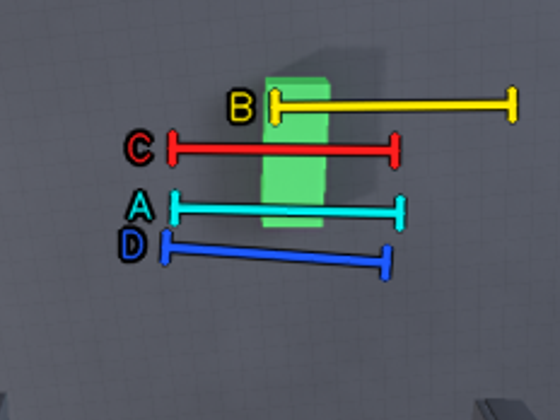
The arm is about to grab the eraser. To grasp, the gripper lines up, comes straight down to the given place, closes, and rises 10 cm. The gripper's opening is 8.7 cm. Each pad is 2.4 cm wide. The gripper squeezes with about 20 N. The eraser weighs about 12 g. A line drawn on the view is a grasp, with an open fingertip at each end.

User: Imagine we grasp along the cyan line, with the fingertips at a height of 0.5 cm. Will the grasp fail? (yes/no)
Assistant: no
